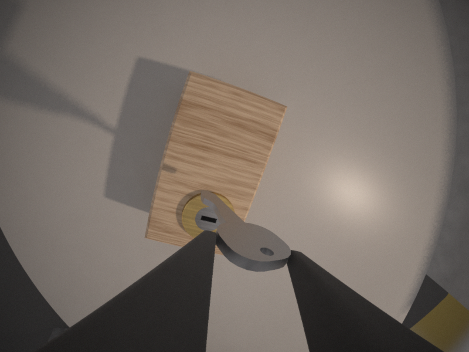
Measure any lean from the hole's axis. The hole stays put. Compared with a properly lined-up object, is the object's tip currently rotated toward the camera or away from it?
The tip is rotated 6° toward the camera.

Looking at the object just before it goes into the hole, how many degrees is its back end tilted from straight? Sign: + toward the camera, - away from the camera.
-6°

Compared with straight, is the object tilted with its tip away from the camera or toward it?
It's tilted with its tip toward the camera.

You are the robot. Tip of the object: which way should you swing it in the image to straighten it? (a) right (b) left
a

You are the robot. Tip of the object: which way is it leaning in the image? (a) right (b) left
b

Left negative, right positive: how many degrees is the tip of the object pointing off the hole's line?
-18°

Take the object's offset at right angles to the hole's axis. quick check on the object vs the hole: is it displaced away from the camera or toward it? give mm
toward the camera, 18.8 mm
